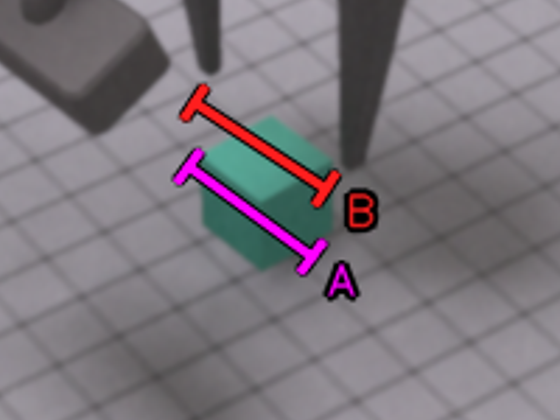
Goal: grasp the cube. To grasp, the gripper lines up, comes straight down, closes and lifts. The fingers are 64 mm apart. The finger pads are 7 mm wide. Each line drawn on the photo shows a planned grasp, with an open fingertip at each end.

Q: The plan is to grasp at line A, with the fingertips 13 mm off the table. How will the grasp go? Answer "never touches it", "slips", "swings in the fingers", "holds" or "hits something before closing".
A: holds
